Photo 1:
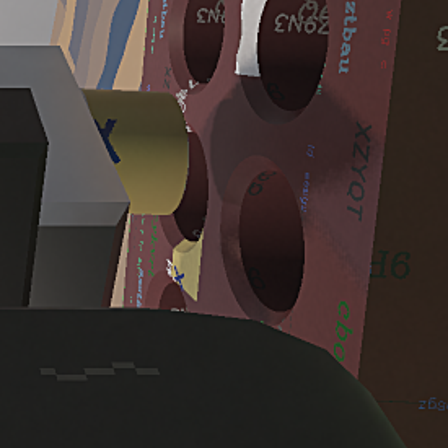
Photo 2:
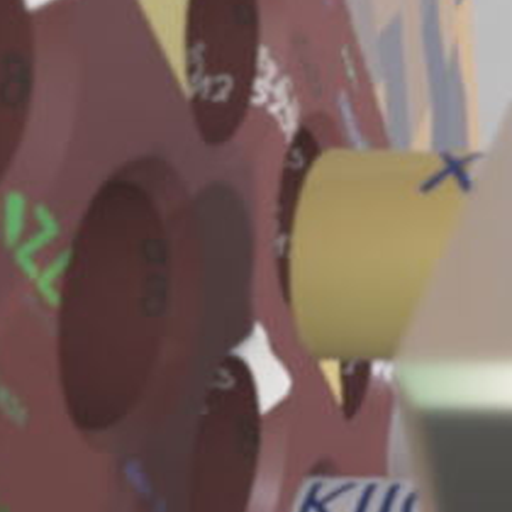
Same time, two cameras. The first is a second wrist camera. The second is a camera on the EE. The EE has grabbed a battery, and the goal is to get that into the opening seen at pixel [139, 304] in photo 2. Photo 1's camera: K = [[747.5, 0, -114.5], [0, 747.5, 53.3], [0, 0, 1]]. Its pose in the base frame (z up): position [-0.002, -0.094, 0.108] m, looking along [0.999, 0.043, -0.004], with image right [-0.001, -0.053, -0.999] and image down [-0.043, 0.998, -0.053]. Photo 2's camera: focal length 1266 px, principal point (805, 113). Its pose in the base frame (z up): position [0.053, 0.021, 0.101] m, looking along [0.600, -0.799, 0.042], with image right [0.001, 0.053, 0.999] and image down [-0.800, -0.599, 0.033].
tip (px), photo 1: (166, 153)
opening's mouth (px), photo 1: (257, 238)
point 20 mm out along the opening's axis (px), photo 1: (111, 231)
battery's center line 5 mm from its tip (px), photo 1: (133, 151)
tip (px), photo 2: (324, 253)
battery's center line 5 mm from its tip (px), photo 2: (382, 254)
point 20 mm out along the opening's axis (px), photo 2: (404, 311)
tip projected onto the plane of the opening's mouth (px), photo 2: (216, 250)
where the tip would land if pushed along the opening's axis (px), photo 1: (228, 156)

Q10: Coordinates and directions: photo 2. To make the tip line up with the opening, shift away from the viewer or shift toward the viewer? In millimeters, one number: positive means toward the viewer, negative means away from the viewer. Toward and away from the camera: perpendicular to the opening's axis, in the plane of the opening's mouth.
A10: 13.3

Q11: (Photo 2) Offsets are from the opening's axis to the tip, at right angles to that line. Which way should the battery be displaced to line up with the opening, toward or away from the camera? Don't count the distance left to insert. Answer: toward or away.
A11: toward
